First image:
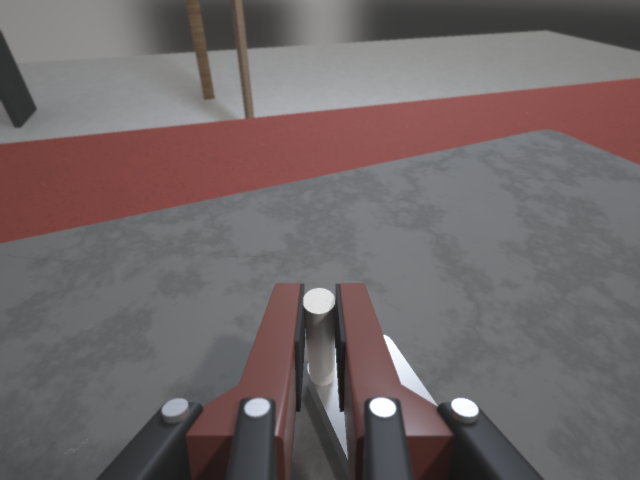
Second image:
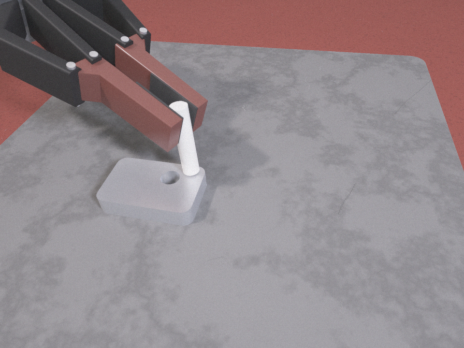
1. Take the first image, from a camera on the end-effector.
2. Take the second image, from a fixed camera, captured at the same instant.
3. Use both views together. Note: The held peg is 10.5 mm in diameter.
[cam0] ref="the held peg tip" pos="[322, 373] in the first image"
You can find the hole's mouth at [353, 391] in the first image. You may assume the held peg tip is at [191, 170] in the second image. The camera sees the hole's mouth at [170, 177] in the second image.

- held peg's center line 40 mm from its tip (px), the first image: [319, 313]
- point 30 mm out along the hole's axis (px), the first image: [358, 343]
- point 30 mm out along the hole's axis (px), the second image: [162, 140]
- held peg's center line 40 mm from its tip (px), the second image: [180, 116]
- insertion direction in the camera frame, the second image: [0.04, 0.72, 0.70]
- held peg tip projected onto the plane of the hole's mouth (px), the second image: [191, 170]
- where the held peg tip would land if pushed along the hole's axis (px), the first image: [322, 374]
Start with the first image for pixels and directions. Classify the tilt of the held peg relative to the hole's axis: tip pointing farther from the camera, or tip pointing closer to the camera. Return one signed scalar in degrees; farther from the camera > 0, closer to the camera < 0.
4
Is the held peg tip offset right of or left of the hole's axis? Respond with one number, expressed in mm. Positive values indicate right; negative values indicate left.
-13
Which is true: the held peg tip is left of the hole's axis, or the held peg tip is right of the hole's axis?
left
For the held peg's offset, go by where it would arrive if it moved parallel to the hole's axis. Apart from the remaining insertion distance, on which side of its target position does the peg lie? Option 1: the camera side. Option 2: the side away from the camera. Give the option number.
2
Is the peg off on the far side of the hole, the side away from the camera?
Yes
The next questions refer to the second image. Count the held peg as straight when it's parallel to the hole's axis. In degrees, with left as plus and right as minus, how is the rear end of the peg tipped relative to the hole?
+2°
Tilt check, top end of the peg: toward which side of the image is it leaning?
Left
